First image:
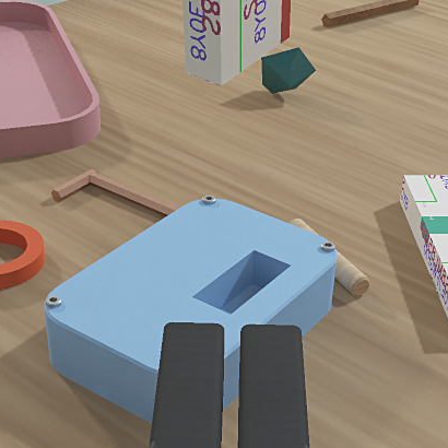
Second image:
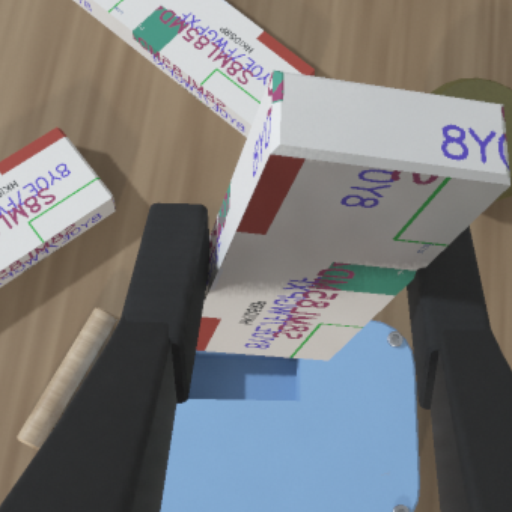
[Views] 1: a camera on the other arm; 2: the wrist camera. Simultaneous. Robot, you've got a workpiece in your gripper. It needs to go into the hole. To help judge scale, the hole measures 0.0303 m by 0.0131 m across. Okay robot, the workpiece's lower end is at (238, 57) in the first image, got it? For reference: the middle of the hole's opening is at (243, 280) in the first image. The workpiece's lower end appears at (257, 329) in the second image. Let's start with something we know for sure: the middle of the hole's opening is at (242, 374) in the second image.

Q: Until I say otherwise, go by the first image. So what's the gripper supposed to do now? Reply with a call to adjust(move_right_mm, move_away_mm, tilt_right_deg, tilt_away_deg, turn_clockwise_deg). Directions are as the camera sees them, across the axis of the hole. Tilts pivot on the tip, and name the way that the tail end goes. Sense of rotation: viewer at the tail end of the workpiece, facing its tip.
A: adjust(3.6, -1.4, 2, 8, -1)
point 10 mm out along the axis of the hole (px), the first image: (244, 250)
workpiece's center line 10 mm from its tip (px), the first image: (238, 18)
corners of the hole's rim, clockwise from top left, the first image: (191, 296), (254, 250), (291, 265), (230, 314)
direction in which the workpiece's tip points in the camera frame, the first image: [0.00, 0.70, 0.72]
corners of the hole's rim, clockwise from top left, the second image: (184, 348), (300, 350), (300, 401), (182, 398)
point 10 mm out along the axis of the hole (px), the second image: (243, 366)
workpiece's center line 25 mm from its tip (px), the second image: (286, 286)
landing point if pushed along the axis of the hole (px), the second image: (245, 388)
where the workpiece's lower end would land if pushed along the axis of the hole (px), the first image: (230, 277)
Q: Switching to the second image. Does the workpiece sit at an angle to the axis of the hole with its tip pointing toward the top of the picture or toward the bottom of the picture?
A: down
